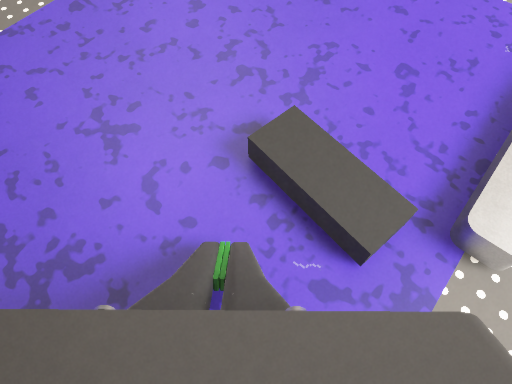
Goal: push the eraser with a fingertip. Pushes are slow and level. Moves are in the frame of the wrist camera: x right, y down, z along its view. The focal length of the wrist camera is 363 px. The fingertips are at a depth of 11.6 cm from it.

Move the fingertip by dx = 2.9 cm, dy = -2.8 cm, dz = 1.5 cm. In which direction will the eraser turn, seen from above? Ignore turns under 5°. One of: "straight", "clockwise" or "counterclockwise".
clockwise
